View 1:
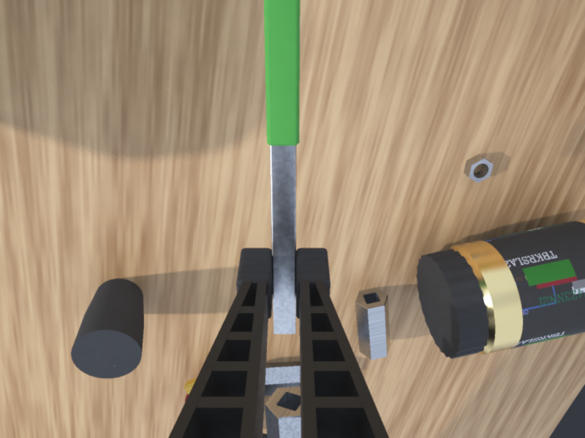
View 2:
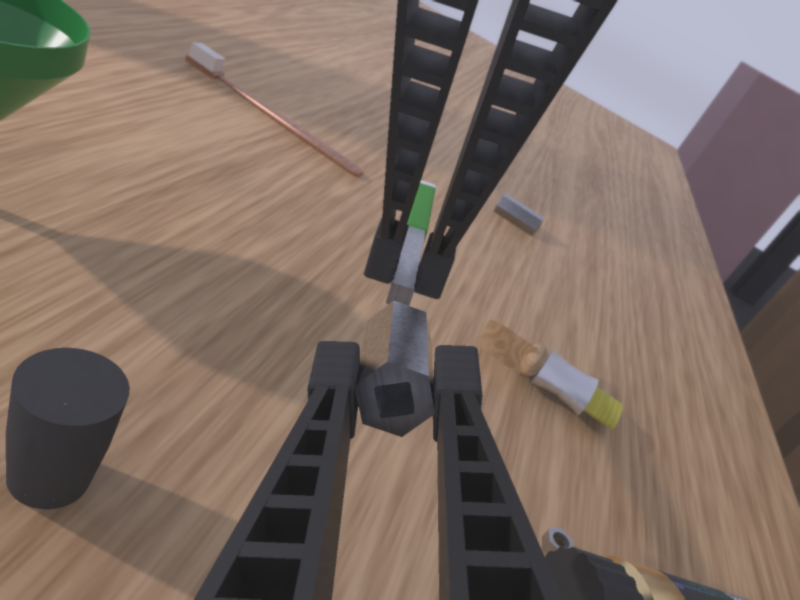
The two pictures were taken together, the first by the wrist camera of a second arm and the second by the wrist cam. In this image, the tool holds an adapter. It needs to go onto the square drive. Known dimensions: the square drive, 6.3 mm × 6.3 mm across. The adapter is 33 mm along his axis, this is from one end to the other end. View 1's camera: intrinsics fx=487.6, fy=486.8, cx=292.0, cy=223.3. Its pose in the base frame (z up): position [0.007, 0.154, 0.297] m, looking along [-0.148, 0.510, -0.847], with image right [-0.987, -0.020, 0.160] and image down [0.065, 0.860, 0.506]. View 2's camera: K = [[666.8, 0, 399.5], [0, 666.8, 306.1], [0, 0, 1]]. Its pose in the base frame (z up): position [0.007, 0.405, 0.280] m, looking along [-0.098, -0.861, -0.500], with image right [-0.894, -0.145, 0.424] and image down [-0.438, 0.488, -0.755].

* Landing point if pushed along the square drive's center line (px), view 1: (290, 331)
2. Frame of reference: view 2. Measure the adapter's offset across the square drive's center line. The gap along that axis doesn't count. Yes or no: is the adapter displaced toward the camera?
Yes
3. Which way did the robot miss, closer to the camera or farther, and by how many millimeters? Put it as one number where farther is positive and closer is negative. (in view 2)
-2.1 mm
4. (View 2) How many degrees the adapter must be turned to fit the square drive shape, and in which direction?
27° clockwise
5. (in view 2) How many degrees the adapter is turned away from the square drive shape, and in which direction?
27° counterclockwise
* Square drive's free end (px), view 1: (284, 327)
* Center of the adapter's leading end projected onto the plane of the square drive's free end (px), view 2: (408, 291)
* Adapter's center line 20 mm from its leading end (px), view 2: (397, 369)
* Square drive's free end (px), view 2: (399, 296)
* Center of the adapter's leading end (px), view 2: (399, 331)
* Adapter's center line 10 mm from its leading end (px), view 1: (292, 427)
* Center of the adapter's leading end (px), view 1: (290, 401)
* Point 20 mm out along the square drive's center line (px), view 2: (392, 328)
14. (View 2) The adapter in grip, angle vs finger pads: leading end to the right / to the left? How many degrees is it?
0 degrees
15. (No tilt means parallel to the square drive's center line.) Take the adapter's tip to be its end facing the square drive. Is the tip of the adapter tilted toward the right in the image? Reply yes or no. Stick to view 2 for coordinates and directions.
no
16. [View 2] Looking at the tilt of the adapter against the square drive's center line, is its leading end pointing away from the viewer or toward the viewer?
Away
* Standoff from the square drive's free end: 25.5 mm
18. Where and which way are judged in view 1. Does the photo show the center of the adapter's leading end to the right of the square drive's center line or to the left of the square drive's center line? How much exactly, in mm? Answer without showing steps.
1.7 mm right
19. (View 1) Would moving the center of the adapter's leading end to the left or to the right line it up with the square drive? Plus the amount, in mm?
1.7 mm left
